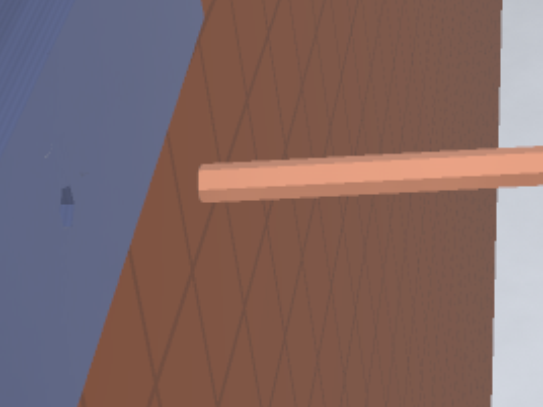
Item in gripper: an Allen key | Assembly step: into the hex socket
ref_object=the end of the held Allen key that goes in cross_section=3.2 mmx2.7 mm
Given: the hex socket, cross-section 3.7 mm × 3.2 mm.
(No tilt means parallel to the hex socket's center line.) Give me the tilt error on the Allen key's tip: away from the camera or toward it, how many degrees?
Toward the camera, 2°
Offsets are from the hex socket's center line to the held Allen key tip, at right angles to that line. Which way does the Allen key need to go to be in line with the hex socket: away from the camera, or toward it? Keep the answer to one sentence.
It needs to go toward the camera.
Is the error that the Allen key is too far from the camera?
Yes
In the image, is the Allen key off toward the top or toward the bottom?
Top
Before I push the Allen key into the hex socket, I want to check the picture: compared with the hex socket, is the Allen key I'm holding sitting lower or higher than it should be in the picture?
higher
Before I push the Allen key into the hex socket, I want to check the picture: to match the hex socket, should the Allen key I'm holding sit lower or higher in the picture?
lower
